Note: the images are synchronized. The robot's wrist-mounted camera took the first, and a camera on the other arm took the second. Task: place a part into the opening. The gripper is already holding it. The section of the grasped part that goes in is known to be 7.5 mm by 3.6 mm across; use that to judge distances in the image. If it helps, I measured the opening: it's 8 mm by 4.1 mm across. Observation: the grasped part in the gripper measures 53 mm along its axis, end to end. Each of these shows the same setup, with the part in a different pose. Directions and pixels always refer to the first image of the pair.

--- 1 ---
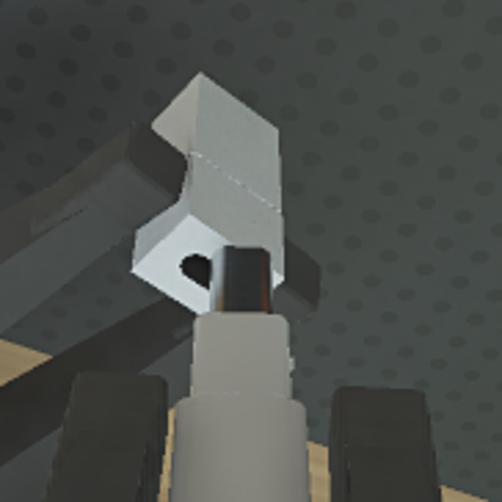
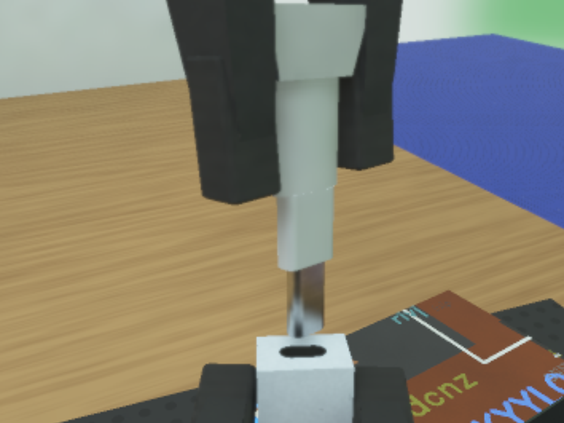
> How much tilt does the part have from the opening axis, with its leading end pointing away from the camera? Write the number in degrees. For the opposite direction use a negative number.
0
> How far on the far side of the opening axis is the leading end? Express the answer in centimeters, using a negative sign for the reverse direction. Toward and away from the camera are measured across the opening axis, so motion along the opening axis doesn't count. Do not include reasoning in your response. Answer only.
-0.37
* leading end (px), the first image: [241, 257]
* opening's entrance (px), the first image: [208, 274]
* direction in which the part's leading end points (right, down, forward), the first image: [0.00, -0.53, 0.85]

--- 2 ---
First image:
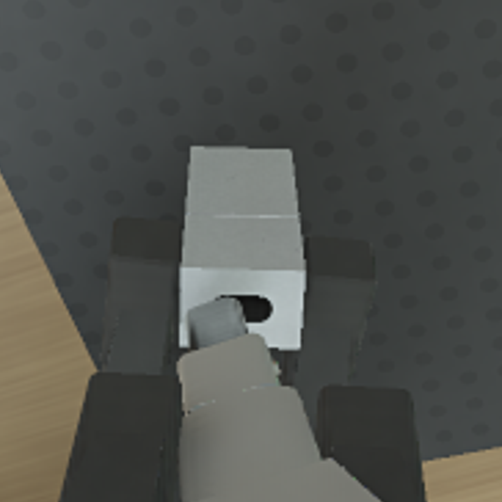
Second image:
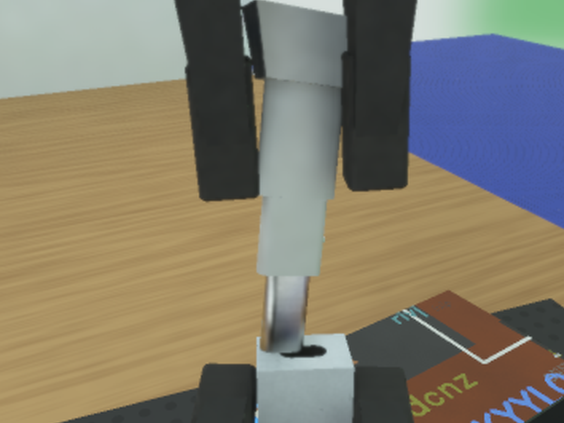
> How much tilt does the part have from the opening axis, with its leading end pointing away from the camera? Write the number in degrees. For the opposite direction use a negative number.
10
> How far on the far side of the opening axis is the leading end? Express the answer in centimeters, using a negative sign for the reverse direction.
0.03
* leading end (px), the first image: [212, 314]
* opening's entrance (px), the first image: [241, 309]
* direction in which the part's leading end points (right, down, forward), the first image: [-0.13, -0.26, 0.96]

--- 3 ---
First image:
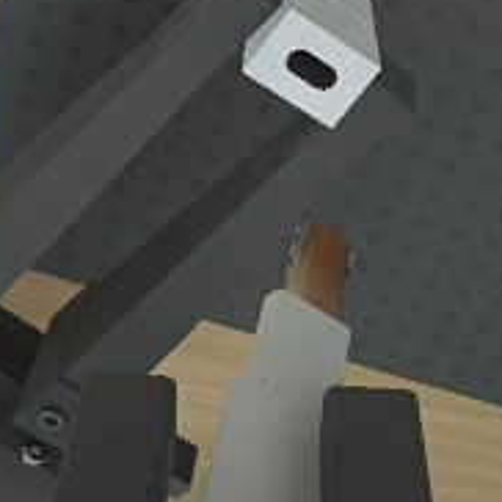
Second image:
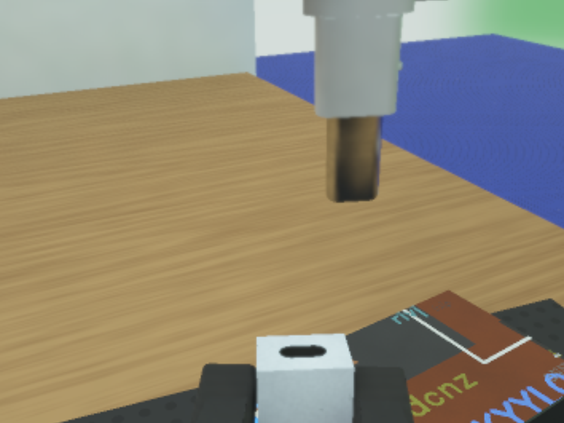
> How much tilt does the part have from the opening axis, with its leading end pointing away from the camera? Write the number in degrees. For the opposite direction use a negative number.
-11
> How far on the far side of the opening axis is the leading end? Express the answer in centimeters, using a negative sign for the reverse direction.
0.94
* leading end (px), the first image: [325, 238]
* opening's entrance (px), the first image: [311, 70]
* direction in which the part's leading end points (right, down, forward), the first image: [0.21, -0.63, 0.75]

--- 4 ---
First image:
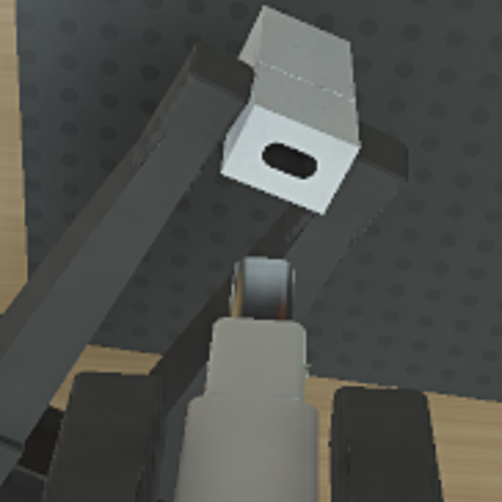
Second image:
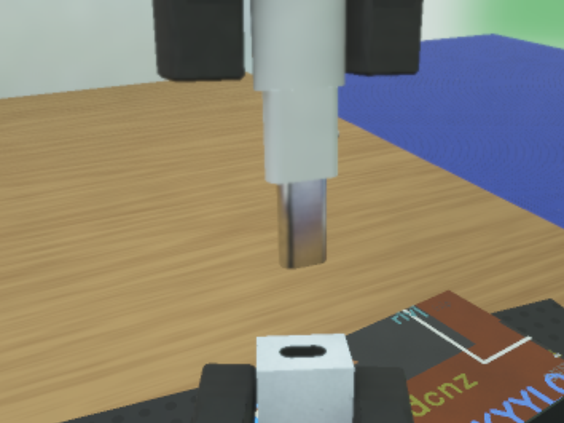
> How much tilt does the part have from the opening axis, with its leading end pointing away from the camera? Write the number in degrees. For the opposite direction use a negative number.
0
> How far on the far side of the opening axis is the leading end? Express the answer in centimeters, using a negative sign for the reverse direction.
0.54
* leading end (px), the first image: [264, 269]
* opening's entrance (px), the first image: [289, 160]
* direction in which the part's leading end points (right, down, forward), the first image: [0.06, -0.47, 0.88]

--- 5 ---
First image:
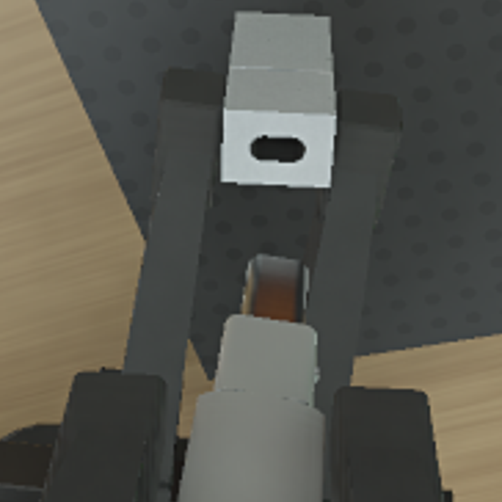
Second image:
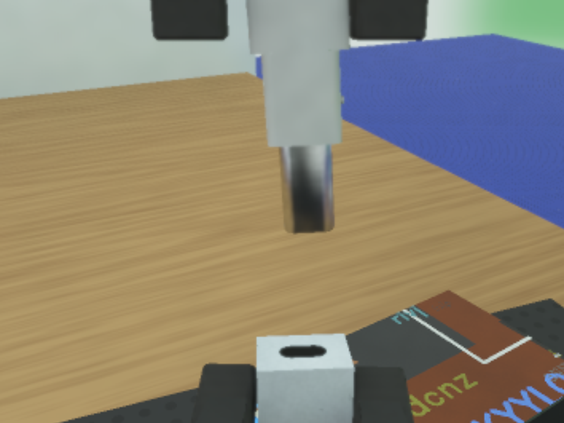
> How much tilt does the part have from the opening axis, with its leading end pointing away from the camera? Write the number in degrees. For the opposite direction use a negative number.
0
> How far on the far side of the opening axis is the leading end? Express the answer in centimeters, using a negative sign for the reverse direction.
0.44
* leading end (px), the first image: [278, 268]
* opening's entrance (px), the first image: [277, 149]
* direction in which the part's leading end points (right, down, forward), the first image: [0.09, -0.48, 0.87]

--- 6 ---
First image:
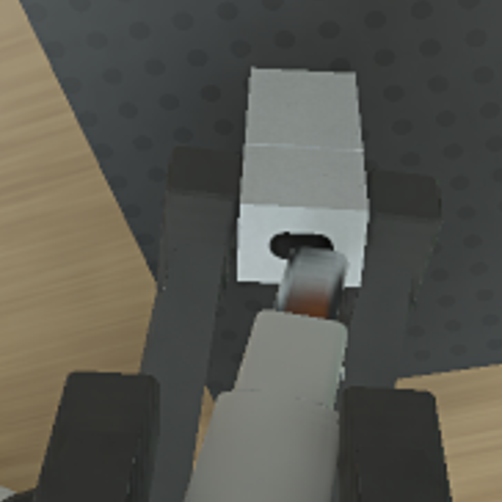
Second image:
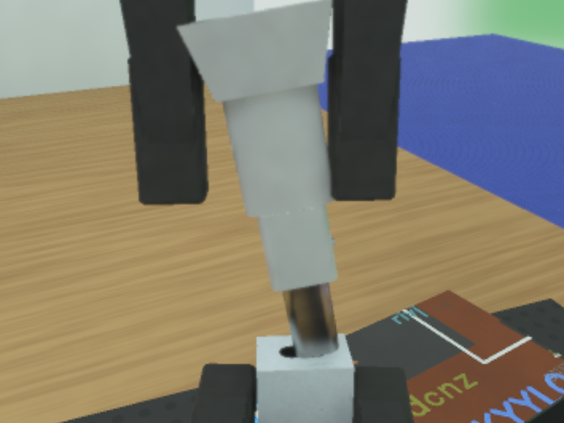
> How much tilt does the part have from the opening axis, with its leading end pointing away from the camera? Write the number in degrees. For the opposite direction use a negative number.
-2
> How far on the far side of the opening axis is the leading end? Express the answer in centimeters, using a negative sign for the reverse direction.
0.14
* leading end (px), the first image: [319, 259]
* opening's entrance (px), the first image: [301, 246]
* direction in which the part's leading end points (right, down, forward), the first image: [0.21, -0.53, 0.82]
